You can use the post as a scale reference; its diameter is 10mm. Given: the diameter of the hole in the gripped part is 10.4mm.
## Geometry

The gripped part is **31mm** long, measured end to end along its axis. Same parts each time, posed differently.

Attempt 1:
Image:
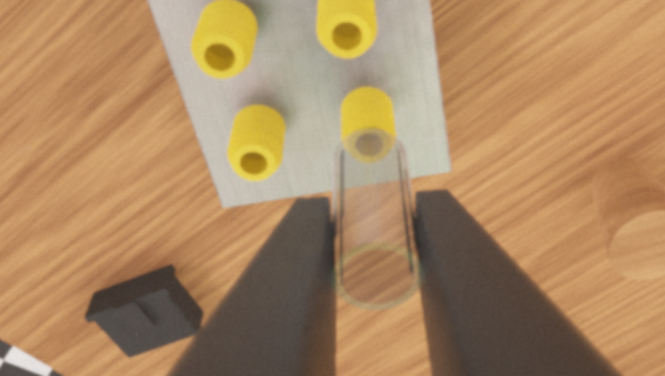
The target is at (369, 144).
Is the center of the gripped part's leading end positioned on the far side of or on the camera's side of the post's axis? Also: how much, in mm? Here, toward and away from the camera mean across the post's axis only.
0 mm

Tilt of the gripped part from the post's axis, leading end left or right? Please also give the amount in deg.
0°

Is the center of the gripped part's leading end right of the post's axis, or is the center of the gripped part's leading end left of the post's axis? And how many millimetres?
0 mm
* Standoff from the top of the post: 5 mm

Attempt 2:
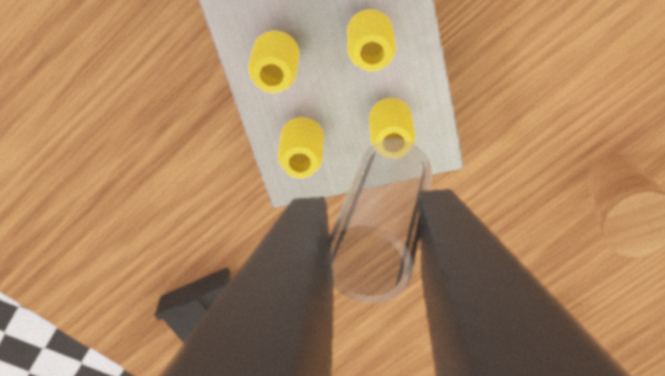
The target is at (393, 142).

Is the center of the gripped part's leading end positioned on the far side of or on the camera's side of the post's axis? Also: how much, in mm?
Camera's side, 11 mm

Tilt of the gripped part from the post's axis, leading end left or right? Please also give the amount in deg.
Right, 11°

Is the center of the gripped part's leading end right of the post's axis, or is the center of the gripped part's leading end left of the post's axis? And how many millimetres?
0 mm
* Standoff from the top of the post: 31 mm

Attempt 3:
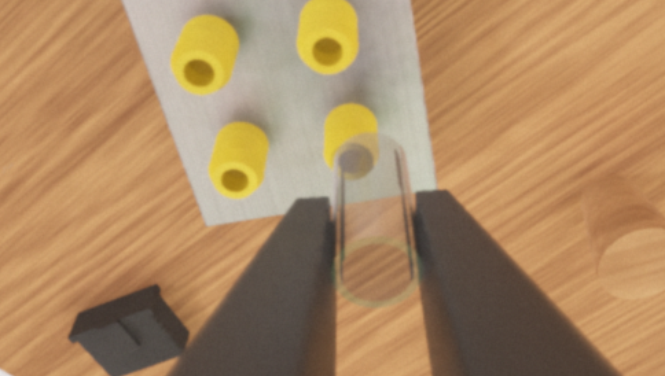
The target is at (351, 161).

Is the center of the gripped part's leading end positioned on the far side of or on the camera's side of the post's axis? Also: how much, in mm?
0 mm

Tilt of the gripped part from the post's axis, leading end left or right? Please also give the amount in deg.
0°

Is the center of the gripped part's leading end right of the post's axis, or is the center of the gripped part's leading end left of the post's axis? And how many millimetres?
Right, 3 mm
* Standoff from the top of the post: 2 mm

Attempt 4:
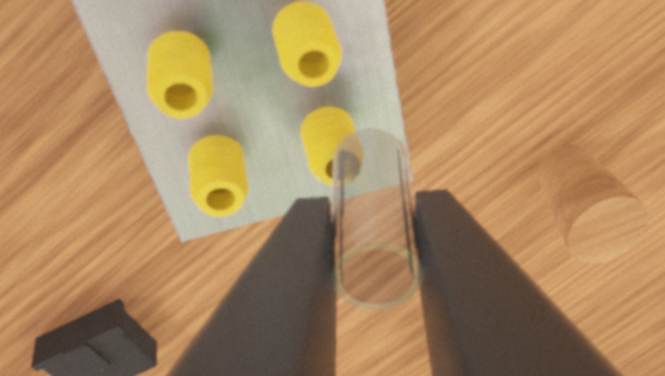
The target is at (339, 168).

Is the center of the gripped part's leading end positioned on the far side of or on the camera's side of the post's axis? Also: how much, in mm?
Camera's side, 1 mm

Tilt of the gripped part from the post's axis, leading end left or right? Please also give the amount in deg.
Right, 9°

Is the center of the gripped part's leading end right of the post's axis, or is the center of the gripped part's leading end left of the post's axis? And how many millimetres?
Right, 6 mm
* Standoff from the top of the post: 1 mm

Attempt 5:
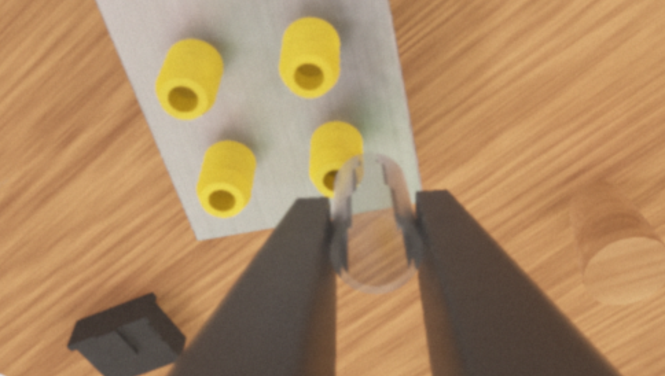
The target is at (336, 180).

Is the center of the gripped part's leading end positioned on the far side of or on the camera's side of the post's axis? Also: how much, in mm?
0 mm

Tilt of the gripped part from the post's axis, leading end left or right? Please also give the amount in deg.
0°

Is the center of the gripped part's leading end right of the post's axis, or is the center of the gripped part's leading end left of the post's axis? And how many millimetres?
Right, 6 mm
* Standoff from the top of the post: 2 mm

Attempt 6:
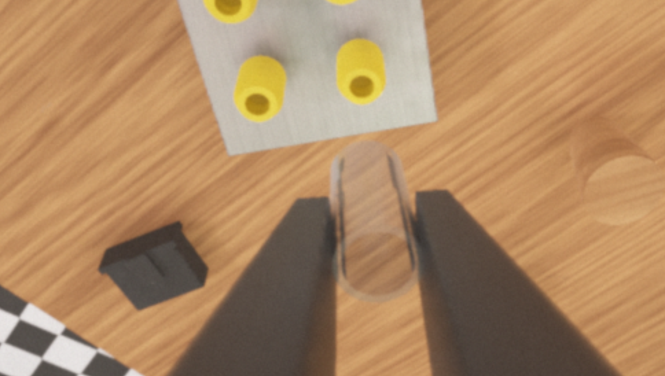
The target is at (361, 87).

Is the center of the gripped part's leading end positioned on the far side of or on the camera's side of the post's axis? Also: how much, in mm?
Far side, 5 mm

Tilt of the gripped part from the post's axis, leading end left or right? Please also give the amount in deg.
Left, 1°
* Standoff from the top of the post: 24 mm

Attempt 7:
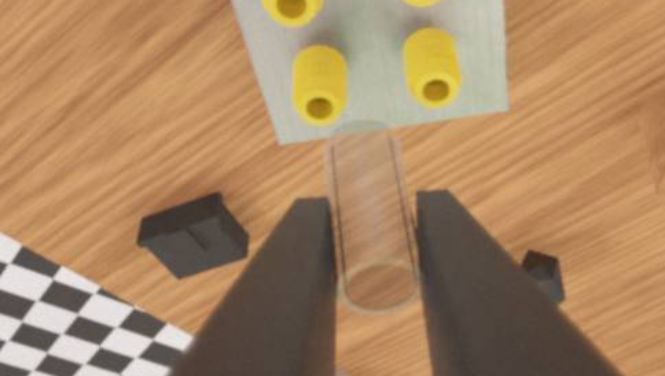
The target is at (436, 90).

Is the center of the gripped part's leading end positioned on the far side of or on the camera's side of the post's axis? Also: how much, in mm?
Far side, 3 mm

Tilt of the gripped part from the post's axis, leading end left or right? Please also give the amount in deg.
Left, 3°

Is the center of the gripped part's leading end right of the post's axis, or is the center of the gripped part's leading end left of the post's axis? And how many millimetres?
Left, 14 mm
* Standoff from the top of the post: 10 mm

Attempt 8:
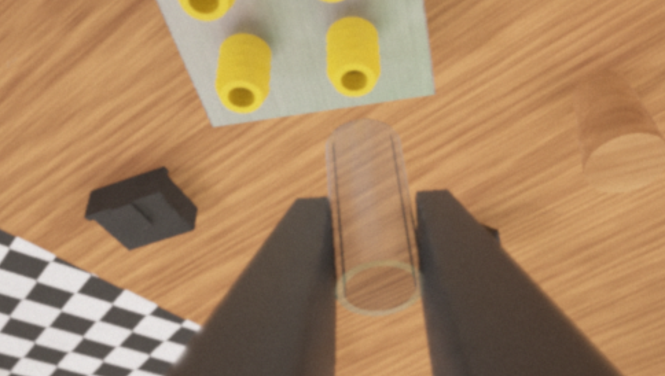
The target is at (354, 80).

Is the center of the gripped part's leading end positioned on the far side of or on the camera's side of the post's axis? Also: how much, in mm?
Far side, 1 mm

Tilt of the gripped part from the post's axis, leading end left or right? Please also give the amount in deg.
Left, 2°

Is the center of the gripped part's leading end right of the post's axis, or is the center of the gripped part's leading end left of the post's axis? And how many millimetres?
Right, 1 mm
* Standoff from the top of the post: 16 mm
